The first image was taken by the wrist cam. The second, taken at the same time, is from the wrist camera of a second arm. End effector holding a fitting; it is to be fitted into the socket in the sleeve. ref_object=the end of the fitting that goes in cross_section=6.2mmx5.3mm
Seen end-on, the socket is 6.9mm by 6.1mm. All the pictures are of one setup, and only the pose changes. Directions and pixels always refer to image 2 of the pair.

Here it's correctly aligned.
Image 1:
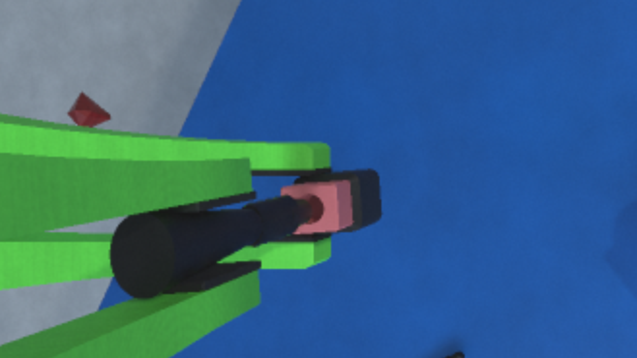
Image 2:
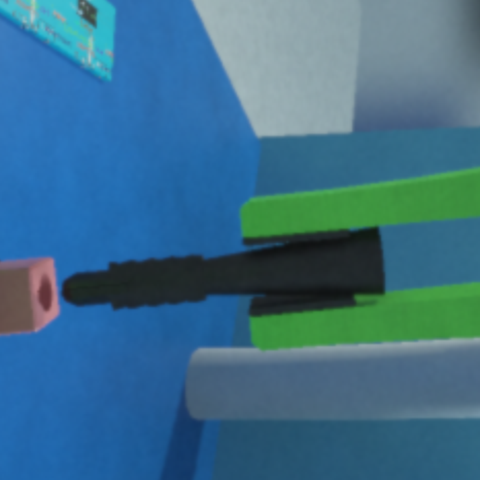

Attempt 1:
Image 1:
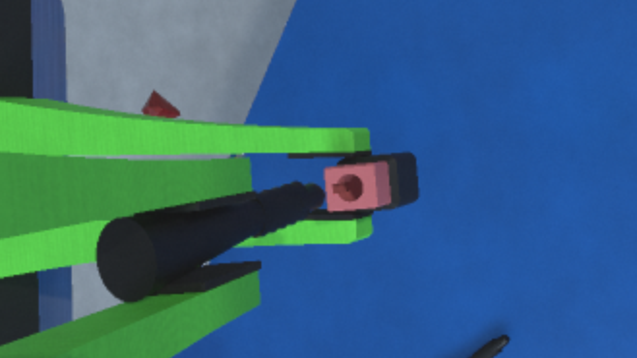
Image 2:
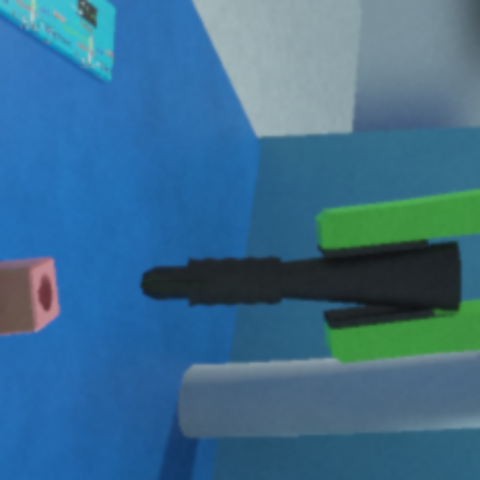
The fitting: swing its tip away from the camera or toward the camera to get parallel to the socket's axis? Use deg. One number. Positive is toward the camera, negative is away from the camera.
1
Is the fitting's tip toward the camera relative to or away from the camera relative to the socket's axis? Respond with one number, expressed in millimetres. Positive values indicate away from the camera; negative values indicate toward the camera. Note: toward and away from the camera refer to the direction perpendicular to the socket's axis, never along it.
-0.2
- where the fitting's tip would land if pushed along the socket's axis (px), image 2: [45, 292]
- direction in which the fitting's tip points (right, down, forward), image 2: [-1.00, 0.02, -0.07]

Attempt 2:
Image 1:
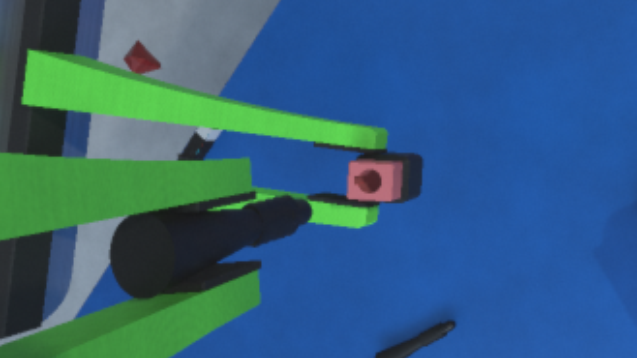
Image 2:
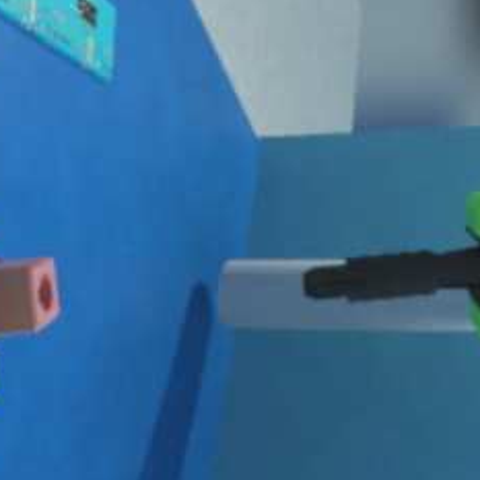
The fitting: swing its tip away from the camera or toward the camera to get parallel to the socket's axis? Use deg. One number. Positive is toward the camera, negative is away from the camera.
0
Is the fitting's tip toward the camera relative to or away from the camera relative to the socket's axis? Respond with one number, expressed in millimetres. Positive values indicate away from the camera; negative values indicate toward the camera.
0.6
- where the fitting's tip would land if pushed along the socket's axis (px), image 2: [48, 309]
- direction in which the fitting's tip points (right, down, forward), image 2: [-0.99, 0.09, -0.10]

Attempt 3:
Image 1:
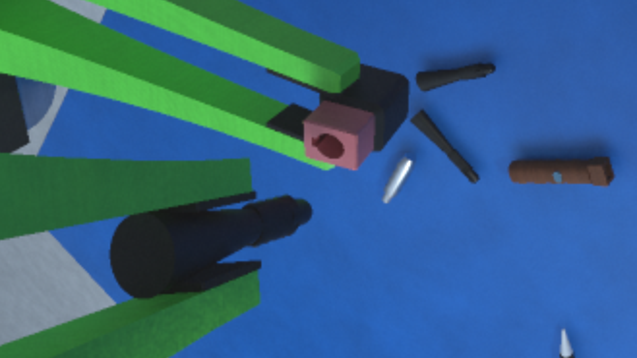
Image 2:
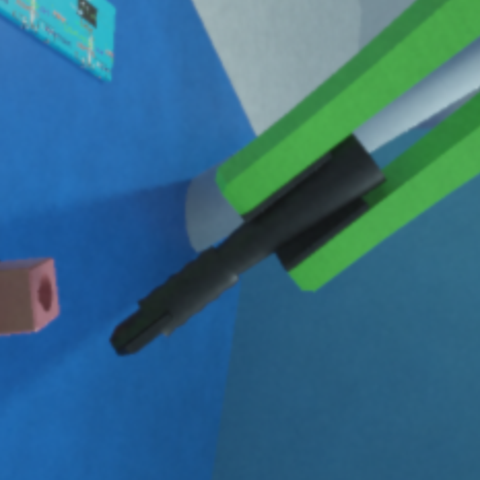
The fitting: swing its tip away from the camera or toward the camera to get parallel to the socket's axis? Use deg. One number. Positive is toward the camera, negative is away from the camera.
5
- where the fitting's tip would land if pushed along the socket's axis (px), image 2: [51, 353]
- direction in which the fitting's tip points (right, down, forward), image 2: [-0.79, 0.61, -0.07]

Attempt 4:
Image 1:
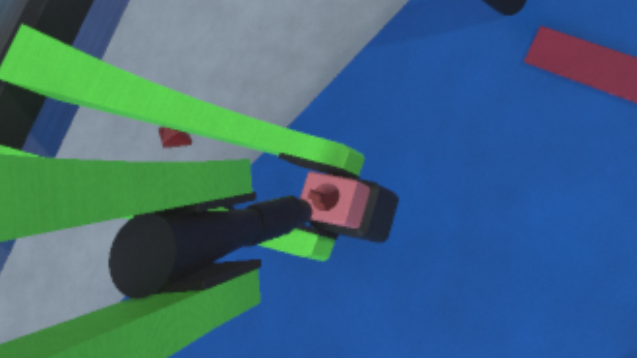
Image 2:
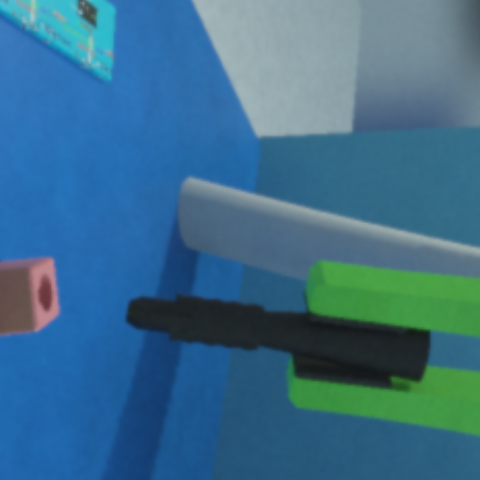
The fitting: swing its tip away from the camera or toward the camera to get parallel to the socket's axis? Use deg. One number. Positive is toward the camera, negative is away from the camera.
-9
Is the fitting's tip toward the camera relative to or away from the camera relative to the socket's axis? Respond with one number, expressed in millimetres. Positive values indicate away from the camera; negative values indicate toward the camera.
2.7
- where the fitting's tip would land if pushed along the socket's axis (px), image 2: [52, 318]
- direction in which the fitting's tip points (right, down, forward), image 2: [-0.96, -0.17, -0.22]
